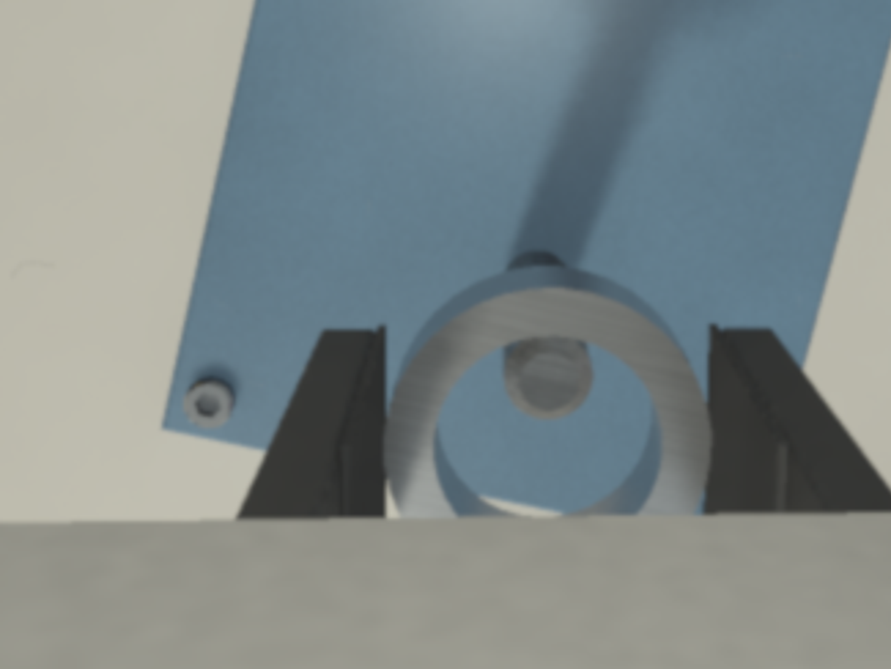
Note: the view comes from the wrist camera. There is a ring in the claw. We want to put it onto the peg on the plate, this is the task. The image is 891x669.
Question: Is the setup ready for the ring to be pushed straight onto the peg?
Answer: Yes. It's lined up and straight, so guide it straight on.
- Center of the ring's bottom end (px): (544, 414)
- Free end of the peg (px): (549, 381)
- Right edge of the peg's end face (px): (578, 378)
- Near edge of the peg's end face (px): (545, 353)
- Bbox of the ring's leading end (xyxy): [392, 266, 695, 558]
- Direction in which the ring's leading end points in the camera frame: [-0.05, -0.11, 0.99]
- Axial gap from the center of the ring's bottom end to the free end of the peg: 7.5 mm
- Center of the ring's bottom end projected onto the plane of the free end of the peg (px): (541, 384)
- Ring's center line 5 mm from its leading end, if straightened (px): (547, 437)
